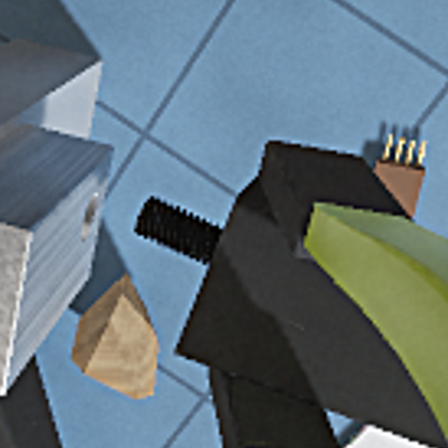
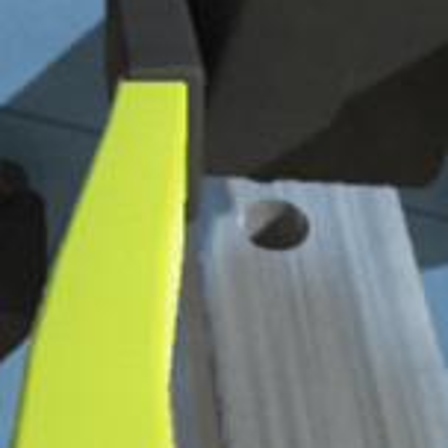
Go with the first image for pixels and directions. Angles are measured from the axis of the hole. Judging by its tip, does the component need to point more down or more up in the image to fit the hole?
down

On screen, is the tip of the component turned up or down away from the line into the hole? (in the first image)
up

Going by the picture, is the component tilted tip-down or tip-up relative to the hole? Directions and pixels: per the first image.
tip-up

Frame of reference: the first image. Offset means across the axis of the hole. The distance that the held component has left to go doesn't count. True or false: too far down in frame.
False

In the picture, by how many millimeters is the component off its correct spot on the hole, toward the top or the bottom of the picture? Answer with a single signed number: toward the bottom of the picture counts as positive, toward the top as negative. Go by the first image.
-3.1 mm

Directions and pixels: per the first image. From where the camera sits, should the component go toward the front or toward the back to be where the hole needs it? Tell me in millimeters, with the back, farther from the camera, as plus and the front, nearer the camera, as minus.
-1.4 mm

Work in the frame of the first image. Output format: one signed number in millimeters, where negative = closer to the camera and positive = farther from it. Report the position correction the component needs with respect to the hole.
-1.4

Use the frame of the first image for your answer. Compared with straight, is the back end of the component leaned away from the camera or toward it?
Toward the camera
